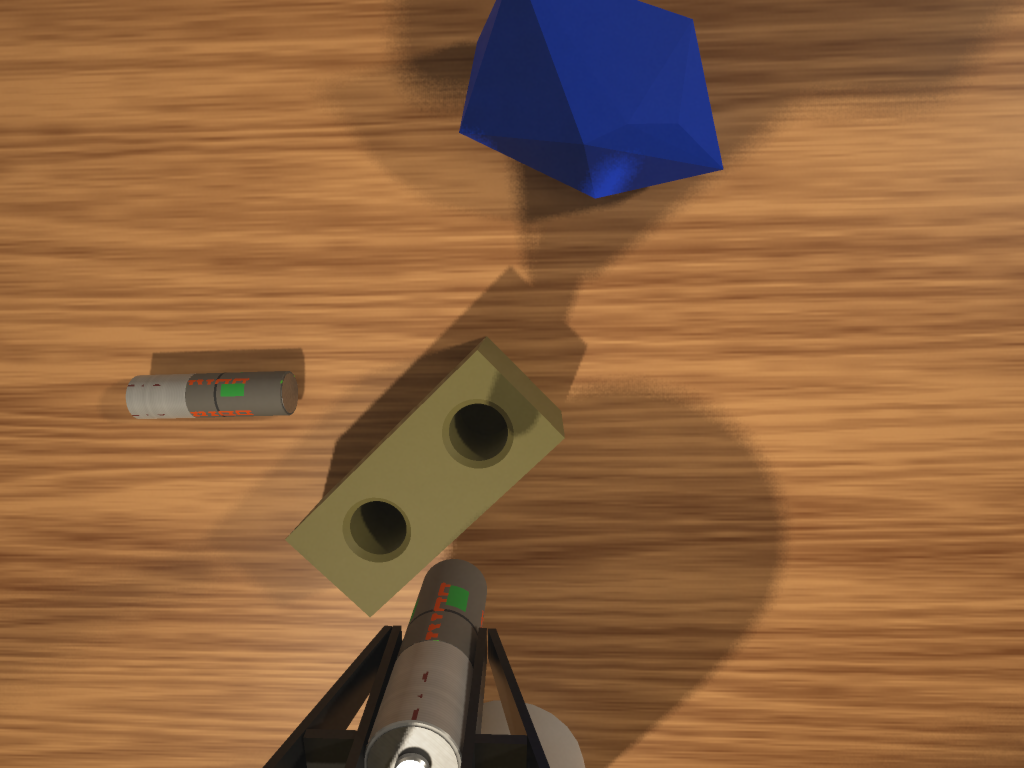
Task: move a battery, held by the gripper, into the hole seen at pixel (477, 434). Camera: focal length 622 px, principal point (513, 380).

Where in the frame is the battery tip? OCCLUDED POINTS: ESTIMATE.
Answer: (454, 588)
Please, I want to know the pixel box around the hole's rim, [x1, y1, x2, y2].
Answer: [448, 405, 507, 462]
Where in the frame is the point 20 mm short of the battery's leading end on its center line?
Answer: (442, 641)
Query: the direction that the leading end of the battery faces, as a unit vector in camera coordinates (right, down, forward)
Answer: [0.03, -0.18, 0.98]
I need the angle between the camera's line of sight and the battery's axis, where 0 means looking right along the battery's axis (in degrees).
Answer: 29
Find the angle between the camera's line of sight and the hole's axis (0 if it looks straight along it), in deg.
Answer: 17
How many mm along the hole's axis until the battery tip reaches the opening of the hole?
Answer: 43 mm
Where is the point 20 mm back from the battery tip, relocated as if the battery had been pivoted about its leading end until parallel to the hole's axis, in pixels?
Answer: (440, 643)
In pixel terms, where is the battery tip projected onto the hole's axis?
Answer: (458, 489)
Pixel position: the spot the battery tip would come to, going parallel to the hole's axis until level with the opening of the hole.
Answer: (474, 511)
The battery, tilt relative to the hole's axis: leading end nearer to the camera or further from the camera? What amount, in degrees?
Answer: 1° further
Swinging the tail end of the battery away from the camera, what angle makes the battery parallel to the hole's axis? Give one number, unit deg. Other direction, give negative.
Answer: 1
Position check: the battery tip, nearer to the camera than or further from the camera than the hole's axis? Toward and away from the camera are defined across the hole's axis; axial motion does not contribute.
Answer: further
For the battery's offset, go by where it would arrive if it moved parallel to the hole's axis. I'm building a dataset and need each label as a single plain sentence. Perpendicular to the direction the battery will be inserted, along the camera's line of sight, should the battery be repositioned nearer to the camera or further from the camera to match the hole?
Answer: It should be repositioned nearer to the camera.
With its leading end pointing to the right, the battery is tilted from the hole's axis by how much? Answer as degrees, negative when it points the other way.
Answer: -1
